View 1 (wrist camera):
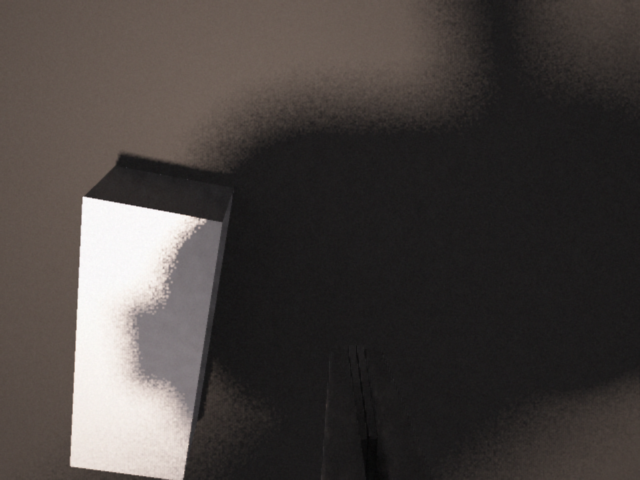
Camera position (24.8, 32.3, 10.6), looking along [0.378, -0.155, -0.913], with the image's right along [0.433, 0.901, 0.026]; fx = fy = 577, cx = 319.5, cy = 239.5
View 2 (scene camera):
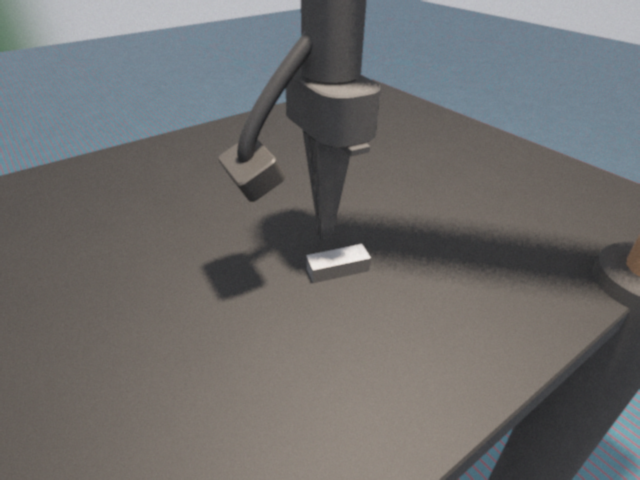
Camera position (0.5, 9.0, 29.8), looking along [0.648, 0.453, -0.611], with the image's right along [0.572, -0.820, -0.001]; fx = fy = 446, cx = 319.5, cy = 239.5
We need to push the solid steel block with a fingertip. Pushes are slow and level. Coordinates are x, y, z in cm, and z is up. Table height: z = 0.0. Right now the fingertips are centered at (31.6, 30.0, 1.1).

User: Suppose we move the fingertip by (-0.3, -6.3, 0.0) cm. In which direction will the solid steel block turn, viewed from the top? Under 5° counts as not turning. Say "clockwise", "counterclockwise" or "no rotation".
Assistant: clockwise
